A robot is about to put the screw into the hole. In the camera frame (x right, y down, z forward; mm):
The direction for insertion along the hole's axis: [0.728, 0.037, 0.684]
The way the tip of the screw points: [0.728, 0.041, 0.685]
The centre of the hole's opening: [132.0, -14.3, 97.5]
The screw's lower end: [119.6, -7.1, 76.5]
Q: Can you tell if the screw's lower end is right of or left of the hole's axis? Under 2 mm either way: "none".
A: Right
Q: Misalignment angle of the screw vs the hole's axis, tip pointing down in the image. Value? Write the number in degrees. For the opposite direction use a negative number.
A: 0
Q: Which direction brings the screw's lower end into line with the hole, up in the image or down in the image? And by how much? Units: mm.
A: 8 mm up
